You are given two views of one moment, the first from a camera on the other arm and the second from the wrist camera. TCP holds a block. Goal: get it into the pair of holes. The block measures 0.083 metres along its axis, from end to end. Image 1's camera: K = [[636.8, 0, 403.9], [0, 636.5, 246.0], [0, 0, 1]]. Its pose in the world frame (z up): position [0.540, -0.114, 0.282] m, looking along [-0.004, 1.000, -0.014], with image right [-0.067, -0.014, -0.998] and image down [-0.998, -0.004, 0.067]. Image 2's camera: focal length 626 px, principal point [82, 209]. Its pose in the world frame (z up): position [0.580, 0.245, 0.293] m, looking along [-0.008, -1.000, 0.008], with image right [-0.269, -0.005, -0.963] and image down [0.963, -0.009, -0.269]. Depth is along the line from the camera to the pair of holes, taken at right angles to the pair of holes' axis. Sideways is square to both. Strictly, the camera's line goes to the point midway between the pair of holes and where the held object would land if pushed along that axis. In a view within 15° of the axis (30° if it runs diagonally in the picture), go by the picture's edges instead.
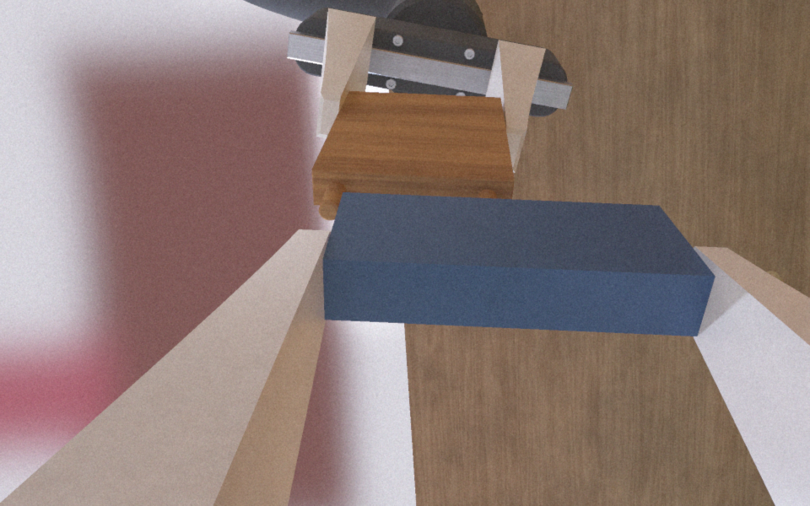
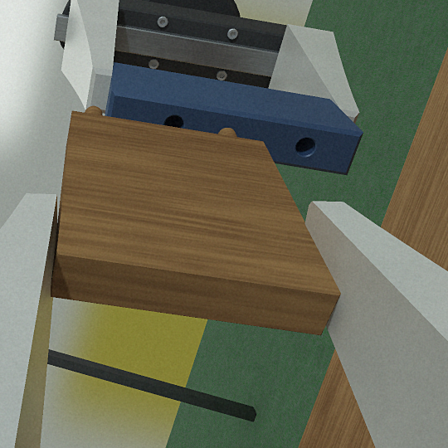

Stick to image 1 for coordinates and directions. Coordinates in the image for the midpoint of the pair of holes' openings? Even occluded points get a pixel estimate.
[506, 223]

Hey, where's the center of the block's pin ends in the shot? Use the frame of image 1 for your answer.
[408, 216]

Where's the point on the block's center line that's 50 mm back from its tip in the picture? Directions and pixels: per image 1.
[418, 142]

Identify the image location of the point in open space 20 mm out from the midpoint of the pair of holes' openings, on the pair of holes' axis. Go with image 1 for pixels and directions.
[498, 193]

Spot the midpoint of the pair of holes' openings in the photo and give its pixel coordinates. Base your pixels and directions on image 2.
[240, 136]

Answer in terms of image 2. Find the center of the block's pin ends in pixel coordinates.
[160, 124]

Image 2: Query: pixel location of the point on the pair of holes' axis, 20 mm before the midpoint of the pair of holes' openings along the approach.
[252, 160]

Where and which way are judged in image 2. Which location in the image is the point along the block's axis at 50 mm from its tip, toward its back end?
[176, 208]

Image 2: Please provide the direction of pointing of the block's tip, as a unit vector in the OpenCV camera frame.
[0.03, -0.52, 0.85]

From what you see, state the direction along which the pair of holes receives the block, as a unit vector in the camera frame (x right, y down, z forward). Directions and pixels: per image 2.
[0.06, -0.45, 0.89]

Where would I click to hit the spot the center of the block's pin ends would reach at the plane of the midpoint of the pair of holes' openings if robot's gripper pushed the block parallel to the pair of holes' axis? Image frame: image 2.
[160, 122]

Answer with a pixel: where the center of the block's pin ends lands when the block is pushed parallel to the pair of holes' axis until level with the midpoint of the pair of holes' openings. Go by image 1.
[408, 219]

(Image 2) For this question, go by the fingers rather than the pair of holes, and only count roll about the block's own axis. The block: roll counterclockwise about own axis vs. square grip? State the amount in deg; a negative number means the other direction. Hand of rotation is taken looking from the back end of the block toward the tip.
-8

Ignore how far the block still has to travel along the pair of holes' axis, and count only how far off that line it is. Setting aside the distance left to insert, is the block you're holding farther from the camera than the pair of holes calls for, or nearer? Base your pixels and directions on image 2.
Nearer

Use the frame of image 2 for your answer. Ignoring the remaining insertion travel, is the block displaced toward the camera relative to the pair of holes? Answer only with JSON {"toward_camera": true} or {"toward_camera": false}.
{"toward_camera": true}

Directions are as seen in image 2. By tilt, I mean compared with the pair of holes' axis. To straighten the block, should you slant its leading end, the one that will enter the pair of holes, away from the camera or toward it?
away

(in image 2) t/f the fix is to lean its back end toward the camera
true

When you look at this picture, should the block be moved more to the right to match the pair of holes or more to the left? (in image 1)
right

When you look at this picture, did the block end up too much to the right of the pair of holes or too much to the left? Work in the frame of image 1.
left
